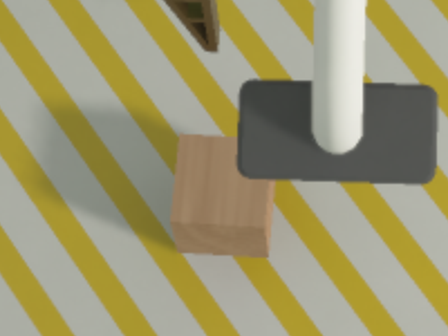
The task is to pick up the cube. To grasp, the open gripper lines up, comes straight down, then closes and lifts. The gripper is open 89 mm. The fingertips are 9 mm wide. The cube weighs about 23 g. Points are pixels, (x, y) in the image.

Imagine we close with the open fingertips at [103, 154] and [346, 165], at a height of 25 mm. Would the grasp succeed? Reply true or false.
true
